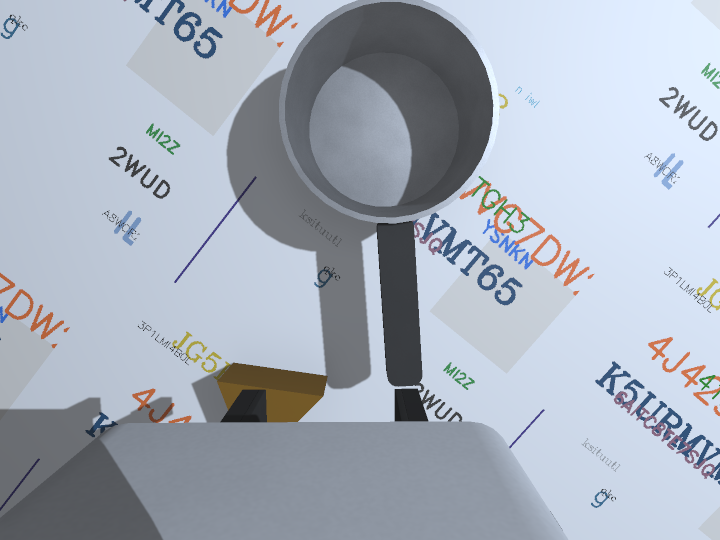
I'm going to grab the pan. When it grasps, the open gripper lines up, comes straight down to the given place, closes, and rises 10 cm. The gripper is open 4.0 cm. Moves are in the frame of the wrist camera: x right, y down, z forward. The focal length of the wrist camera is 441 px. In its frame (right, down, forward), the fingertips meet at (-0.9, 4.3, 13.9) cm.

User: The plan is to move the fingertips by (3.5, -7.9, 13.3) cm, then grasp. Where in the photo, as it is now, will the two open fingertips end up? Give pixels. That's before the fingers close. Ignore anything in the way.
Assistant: (368, 212) and (433, 211)

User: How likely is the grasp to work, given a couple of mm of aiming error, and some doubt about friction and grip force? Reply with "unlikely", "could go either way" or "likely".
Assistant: unlikely
